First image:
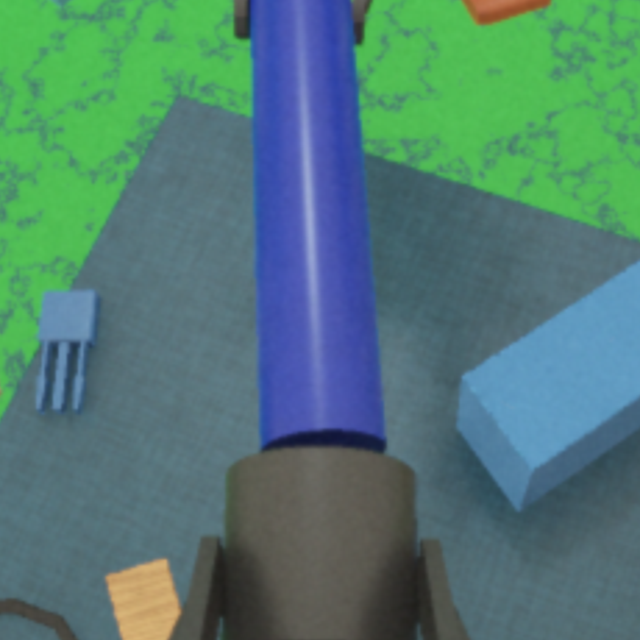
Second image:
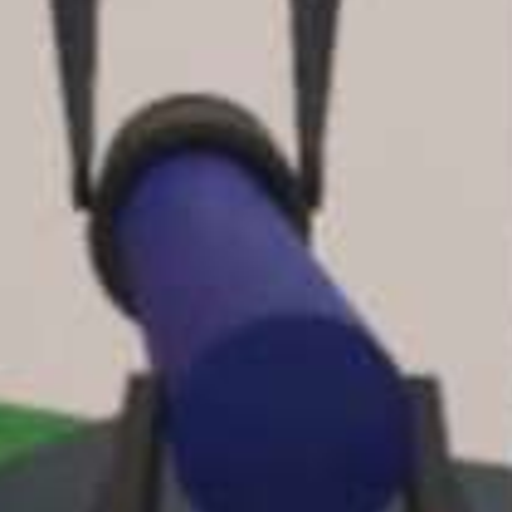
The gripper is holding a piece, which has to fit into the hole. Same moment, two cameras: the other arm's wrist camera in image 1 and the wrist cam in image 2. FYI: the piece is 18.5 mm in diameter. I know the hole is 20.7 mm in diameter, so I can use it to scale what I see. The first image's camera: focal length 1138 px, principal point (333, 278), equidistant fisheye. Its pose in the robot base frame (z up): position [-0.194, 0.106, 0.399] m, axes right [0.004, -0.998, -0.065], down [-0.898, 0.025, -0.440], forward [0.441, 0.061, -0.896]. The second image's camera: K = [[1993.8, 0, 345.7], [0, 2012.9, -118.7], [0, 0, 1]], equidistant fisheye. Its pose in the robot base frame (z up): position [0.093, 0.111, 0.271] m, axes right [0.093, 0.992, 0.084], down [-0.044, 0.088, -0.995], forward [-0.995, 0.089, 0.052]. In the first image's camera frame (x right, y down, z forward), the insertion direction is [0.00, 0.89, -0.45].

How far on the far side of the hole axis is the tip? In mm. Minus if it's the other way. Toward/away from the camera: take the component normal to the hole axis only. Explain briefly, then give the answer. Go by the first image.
Tip at (323, 451), hole at (320, 474)
Gap along the axis ≈ 3.4 mm
Pushed straight in, it lands at (323, 473)
Its miss has a component of 1.4 px to the near side
Scale that way ≈ 1.98 px/mm
Offset = 1.4 / 1.98 = 0.7 mm
Answer: -0.7
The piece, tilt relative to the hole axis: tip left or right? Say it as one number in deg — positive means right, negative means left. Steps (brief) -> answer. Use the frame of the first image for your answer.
Tip at (323, 451)
50 mm back along its center line: (308, 163)
If it were straight, that would be at (326, 159)
The difference has a component of 17.4 px left
At about 6.06 px/mm, that's 17.4 / 6.06 = 2.9 mm
Its tail end leans asin(2.9 / 50) = 3° that way, so its tip points right
Answer: 3
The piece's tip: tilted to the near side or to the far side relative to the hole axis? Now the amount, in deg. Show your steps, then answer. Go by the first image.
Tip at (323, 451)
50 mm back along its center line: (308, 163)
If it were straight, that would be at (326, 159)
The difference has a component of 3.9 px to the far side
At about 3.25 px/mm, that's 3.9 / 3.25 = 1.2 mm
Its tail end leans asin(1.2 / 50) = 1° that way, so its tip points to the near side
Answer: 1 degree to the near side
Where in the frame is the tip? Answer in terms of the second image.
(197, 231)
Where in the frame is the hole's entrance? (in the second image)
(199, 233)
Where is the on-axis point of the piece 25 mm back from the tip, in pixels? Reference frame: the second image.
(214, 268)
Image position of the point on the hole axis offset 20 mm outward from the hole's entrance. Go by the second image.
(203, 257)
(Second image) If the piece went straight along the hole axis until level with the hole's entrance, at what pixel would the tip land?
(196, 227)
